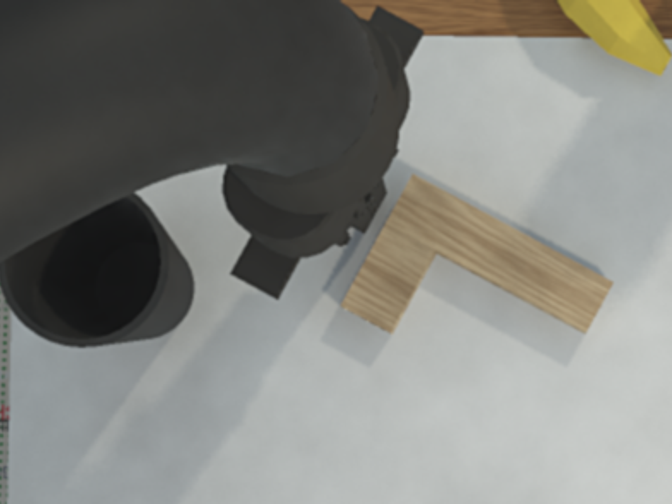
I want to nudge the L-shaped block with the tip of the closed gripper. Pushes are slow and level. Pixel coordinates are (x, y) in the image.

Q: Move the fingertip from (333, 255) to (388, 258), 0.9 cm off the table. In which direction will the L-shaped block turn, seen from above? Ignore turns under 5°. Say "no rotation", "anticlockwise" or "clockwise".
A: no rotation
